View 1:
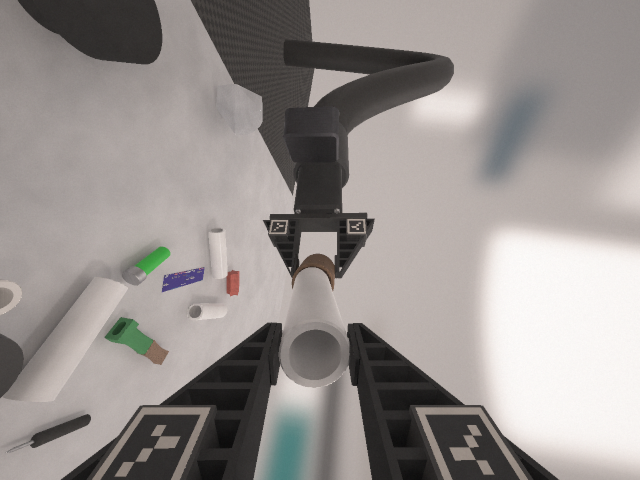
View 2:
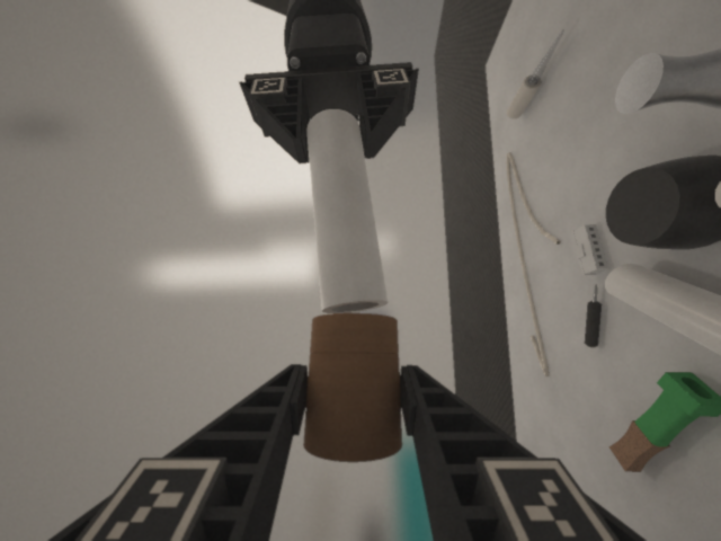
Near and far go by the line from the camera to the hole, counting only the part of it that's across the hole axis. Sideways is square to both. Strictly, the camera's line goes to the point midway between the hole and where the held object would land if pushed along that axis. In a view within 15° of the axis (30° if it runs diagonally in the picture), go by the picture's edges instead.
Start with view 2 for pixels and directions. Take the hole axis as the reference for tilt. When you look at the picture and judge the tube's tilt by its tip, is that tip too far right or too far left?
The tip is too far right.
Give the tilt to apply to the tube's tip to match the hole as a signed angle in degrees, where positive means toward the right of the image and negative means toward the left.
-8°
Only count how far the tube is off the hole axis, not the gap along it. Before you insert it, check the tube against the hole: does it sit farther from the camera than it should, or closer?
Closer
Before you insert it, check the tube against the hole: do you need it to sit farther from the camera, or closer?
Farther
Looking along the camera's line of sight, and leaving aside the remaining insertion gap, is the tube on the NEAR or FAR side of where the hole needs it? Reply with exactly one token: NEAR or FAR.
NEAR
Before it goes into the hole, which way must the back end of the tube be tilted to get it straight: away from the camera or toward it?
The back end must be tilted 2° away from the camera.
